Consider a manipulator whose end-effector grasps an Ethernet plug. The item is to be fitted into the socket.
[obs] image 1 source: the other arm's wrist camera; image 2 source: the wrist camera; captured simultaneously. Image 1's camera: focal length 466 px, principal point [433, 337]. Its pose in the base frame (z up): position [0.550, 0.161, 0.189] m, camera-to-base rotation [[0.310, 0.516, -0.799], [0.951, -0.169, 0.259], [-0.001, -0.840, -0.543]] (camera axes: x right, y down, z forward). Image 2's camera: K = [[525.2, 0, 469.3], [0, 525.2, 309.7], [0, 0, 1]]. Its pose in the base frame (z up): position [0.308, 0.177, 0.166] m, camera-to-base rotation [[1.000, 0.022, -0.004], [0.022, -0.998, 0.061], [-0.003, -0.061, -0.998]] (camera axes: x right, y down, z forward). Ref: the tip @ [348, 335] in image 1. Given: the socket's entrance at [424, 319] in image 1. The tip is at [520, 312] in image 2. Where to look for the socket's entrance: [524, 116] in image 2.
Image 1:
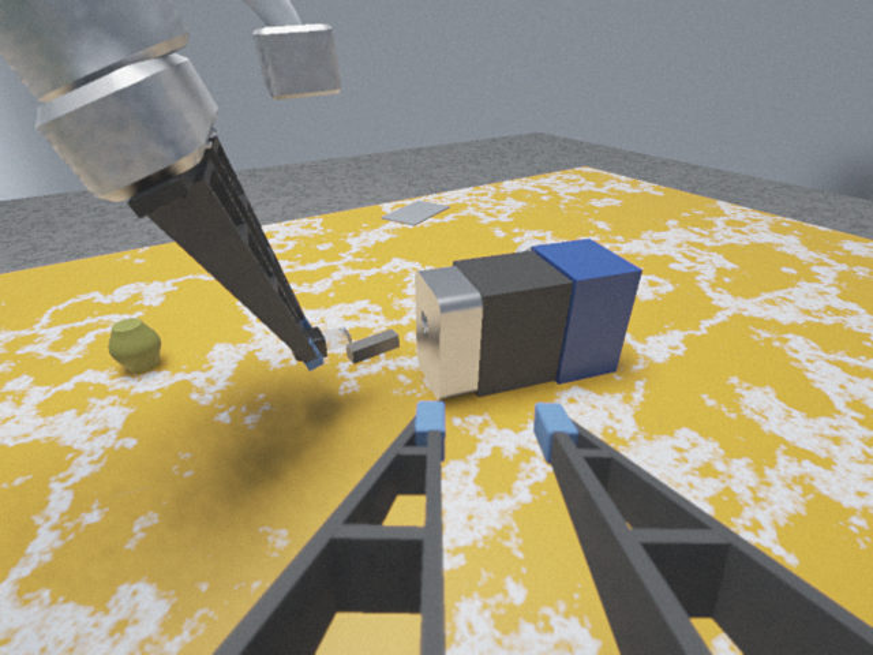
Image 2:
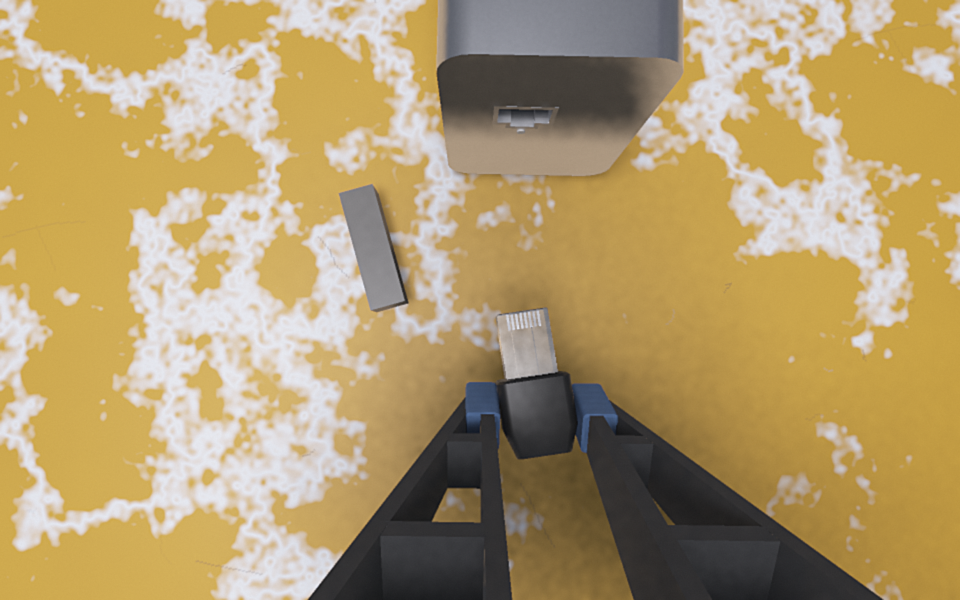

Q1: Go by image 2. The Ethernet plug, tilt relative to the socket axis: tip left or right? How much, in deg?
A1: 9.7° left

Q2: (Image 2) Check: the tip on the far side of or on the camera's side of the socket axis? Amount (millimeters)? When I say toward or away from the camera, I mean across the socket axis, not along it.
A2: 1.8 mm to the far side

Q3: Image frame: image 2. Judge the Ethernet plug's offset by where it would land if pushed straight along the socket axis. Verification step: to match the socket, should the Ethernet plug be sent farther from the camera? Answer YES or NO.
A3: NO

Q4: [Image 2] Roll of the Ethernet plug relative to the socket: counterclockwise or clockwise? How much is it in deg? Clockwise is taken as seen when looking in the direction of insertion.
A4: 0.0°
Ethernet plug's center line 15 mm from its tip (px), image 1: [323, 341]
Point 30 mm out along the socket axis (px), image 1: [375, 328]
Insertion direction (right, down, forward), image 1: [0.95, -0.17, 0.26]
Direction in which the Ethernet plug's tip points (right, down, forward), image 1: [0.89, -0.23, 0.40]
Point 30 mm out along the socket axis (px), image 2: [522, 242]
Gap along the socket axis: 46.0 mm
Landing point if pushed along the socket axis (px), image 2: [523, 119]
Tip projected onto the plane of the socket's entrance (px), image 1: [424, 322]

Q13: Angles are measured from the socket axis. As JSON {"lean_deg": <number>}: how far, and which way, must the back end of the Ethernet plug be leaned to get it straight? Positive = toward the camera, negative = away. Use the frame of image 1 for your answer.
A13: {"lean_deg": -9.1}

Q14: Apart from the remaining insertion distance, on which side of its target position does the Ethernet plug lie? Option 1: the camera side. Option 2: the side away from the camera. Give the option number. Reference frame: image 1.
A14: 2
